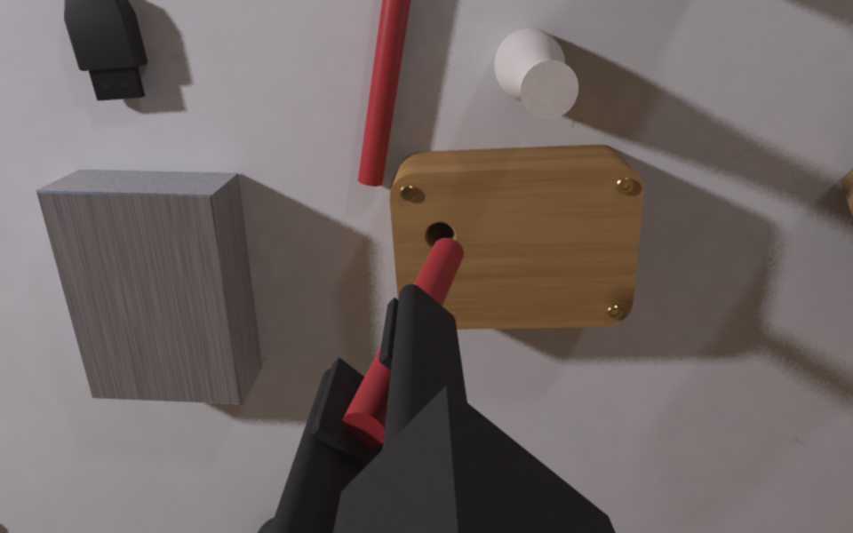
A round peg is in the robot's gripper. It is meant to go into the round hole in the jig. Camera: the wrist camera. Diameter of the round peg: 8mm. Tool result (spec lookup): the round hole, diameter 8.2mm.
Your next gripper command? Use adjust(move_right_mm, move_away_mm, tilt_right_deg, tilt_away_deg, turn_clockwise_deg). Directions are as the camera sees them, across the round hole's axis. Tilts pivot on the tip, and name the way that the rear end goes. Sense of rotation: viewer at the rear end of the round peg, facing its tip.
adjust(-2.4, 6.2, 12, -8, 0)
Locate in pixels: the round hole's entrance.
(440, 236)
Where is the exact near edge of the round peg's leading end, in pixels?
(449, 238)
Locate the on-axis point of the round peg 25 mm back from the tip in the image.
(421, 309)
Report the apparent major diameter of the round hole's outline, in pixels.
28
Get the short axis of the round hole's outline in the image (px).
26
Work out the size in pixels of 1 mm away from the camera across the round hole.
3.2
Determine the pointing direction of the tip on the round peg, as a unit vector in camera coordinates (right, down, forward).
[0.26, -0.51, 0.82]
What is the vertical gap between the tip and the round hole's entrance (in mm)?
25
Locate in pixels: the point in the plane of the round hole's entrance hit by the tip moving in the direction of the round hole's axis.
(450, 217)
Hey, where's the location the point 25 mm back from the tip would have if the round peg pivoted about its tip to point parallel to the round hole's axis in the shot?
(445, 298)
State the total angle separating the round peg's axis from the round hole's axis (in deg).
14.2
